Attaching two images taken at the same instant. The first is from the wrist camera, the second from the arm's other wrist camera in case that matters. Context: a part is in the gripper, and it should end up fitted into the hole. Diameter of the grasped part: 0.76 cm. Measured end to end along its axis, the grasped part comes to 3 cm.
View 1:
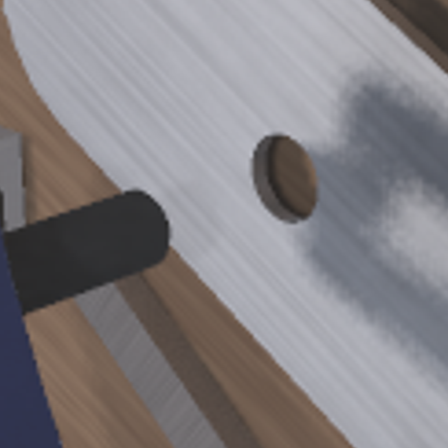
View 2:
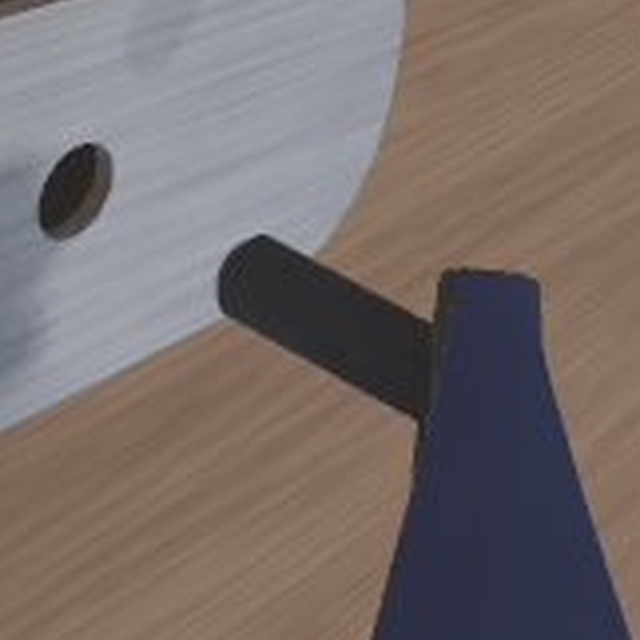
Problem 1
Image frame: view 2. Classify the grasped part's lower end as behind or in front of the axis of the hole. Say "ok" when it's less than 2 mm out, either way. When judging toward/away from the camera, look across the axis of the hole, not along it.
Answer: ok
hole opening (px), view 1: [284, 178]
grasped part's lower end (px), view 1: [151, 225]
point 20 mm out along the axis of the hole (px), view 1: [134, 232]
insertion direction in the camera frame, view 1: [0.76, -0.30, 0.57]
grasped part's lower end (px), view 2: [237, 270]
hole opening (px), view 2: [76, 191]
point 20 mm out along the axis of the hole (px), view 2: [257, 291]
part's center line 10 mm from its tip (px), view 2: [331, 321]
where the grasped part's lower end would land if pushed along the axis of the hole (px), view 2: [81, 184]
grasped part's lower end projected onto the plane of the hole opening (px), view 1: [279, 179]
